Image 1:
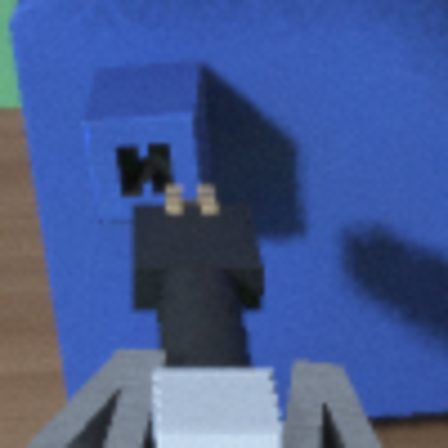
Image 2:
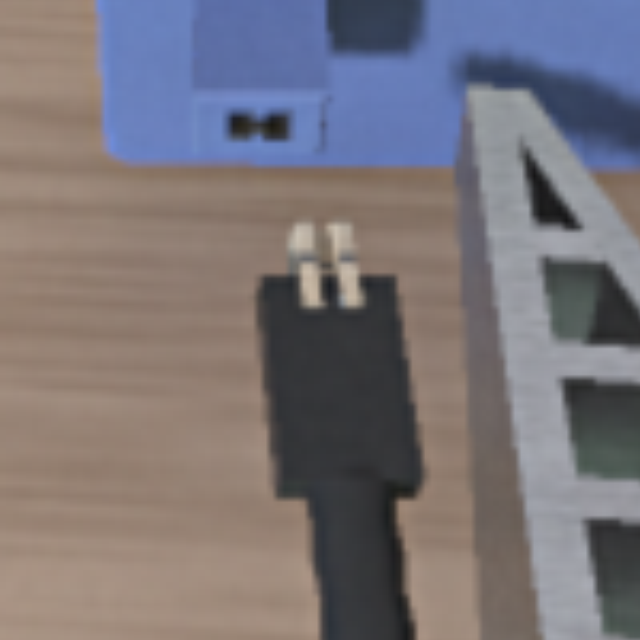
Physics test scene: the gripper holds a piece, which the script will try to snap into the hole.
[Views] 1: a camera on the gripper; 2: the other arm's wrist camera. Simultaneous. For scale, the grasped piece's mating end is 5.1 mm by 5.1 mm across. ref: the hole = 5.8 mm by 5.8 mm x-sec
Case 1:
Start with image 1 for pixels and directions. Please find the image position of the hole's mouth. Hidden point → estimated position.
(145, 170)

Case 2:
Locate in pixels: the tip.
(188, 207)

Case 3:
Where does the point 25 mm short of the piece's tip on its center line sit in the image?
(197, 289)

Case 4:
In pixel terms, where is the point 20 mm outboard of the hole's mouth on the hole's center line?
(132, 246)

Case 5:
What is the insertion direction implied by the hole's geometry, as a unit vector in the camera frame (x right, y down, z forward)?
[0.01, -0.50, 0.87]

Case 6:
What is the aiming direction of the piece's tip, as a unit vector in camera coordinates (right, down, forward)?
[-0.07, -0.41, 0.91]

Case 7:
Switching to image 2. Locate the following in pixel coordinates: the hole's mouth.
(258, 126)

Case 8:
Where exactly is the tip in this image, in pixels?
(317, 234)

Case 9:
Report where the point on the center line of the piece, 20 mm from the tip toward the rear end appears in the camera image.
(342, 433)

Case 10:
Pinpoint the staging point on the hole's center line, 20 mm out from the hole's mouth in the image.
(259, 325)

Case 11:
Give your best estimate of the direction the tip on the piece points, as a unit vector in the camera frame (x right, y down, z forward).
[-0.06, -0.84, 0.54]

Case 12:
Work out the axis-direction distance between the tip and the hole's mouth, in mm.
11

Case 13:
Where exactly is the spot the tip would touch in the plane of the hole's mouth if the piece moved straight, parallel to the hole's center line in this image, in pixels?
(316, 128)

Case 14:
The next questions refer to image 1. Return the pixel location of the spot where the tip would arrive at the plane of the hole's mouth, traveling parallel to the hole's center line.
(192, 167)

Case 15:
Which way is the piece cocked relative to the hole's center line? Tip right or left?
Left

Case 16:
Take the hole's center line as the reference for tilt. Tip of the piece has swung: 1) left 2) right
1

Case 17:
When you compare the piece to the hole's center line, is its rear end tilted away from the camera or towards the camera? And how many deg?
7 degrees towards

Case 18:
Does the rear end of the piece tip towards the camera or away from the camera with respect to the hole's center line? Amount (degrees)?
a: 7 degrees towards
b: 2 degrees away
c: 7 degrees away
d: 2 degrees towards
a

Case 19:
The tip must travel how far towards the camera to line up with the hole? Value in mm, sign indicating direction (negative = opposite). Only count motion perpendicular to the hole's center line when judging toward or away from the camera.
-1

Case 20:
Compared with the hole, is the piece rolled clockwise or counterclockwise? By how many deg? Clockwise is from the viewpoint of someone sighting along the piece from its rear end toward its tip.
7 degrees clockwise

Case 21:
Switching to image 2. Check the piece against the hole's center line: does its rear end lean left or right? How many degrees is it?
5 degrees right

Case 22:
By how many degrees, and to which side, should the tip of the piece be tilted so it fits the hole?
5° to the right

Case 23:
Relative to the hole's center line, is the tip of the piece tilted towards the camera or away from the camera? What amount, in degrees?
5 degrees away

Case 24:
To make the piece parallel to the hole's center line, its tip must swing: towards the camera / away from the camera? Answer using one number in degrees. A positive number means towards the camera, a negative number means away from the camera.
5
